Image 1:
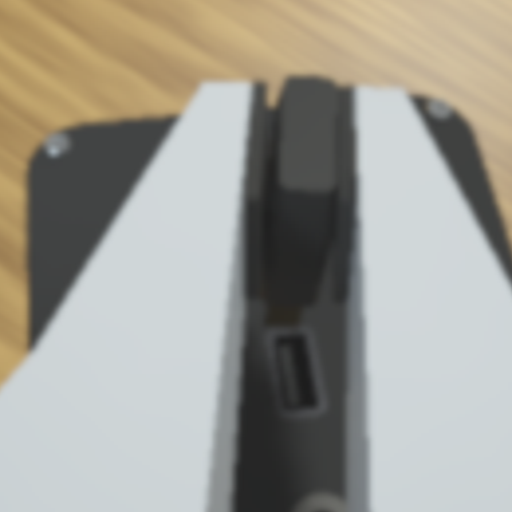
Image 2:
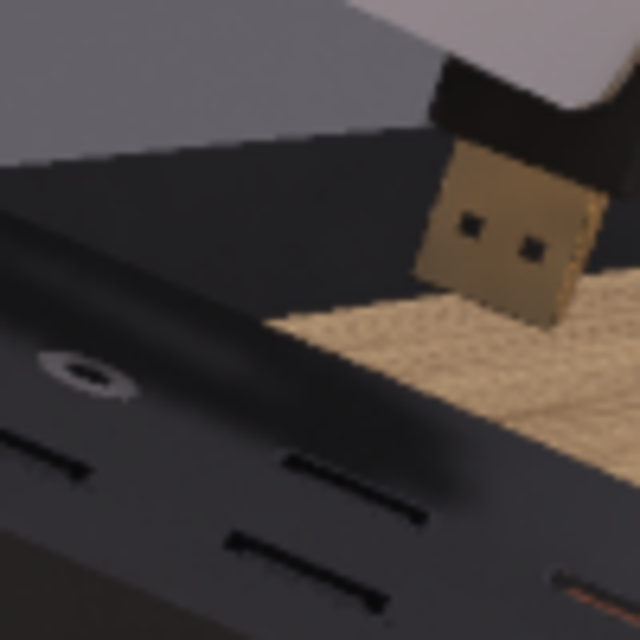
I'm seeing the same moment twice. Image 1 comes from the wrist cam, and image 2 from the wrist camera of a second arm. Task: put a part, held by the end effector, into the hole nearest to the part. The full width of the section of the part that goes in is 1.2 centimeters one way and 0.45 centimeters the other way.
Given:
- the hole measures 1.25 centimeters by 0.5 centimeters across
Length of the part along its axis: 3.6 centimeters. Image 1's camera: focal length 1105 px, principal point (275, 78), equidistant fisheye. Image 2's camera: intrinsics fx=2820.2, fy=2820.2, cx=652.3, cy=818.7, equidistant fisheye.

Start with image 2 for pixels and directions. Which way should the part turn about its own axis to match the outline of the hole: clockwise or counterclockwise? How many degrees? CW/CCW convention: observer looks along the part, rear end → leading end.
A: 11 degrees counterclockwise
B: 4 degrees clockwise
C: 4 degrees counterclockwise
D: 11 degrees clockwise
A
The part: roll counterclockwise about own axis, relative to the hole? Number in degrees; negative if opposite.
-11
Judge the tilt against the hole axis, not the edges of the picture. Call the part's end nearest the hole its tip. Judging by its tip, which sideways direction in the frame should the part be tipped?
Left
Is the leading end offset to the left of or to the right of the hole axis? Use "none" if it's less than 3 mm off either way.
Right
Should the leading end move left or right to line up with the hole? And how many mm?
Left, 4 mm
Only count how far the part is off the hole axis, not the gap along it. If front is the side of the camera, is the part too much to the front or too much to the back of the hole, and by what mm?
Too much to the back, 2 mm.
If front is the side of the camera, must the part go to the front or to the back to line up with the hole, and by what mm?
To the front, 2 mm.
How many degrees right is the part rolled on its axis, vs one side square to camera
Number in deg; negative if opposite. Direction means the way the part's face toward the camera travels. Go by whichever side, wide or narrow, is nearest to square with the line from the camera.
-13
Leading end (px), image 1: (283, 287)
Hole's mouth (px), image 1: (295, 371)
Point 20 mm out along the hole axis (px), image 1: (303, 301)
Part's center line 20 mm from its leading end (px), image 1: (296, 210)
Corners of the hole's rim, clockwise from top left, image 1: (272, 335), (305, 332), (320, 408), (285, 412)
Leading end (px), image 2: (486, 301)
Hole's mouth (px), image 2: (355, 490)
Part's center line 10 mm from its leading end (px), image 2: (527, 183)
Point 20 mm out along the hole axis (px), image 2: (452, 264)
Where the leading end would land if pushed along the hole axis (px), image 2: (399, 502)
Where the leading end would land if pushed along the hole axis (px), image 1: (278, 351)
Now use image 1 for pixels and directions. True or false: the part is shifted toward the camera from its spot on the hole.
False
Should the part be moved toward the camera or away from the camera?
toward the camera
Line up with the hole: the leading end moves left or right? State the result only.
Right
